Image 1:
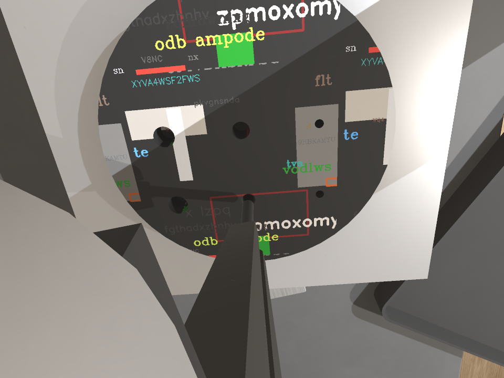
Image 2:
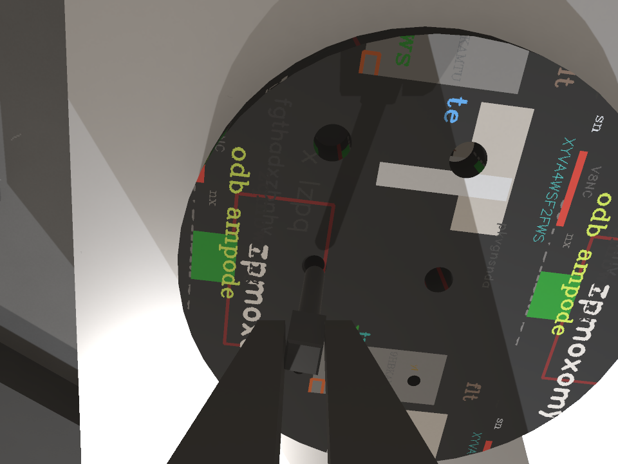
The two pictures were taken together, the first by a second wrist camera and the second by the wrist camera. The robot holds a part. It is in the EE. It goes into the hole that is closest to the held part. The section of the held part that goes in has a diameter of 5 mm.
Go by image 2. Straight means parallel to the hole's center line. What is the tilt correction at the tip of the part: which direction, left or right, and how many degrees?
Left, 4°
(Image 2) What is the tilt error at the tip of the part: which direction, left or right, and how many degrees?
Right, 4°
